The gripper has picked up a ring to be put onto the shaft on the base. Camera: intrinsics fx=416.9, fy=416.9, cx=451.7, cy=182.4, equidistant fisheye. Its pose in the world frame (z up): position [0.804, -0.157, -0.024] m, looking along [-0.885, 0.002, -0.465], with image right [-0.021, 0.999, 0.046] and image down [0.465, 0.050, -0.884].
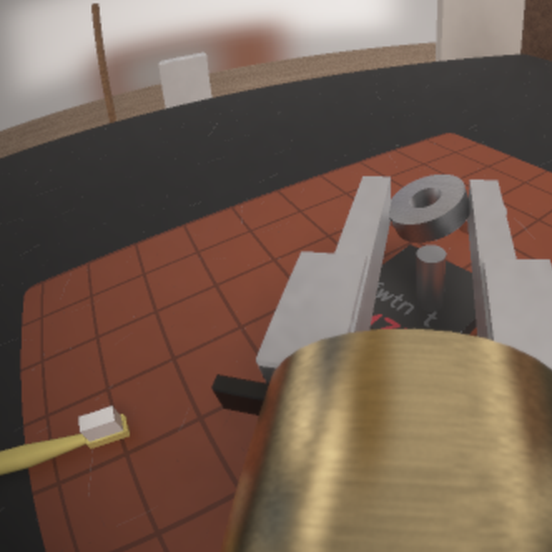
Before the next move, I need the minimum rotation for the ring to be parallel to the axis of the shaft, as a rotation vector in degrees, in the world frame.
[-19, -5, 0]
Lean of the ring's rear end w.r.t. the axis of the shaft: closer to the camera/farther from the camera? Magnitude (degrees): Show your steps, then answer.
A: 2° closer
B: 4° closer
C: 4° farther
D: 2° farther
Lower end at (432, 216)
10 mm back along its center line: (426, 200)
If it were straight, that would be at (433, 198)
The difference has a component of 0.7 px closer to the camera
At about 1.04 px/mm, that's 0.7 / 1.04 = 0.7 mm
Its rear end leans asin(0.7 / 10) = 4° that way, so its lower end points farther from the camera
Final answer: B
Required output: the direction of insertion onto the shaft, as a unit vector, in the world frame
[0.00, 0.00, -1.00]
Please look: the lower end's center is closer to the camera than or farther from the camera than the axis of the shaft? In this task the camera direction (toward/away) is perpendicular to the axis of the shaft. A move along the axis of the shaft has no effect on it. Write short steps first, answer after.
Lower end at (432, 216), shaft at (431, 253)
Gap along the axis ≈ 17.8 mm
Pushed straight on, it lands at (432, 245)
Its miss has a component of 8.6 px farther from the camera
Scale that way ≈ 1.17 px/mm
Offset = 8.6 / 1.17 = 7.4 mm
Final answer: farther
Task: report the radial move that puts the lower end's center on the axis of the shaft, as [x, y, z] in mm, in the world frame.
[7.3, 0.1, 0.0]
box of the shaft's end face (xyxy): [416, 245, 446, 262]
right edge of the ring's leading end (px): (471, 206)
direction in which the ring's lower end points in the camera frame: [0.29, 0.81, 0.51]
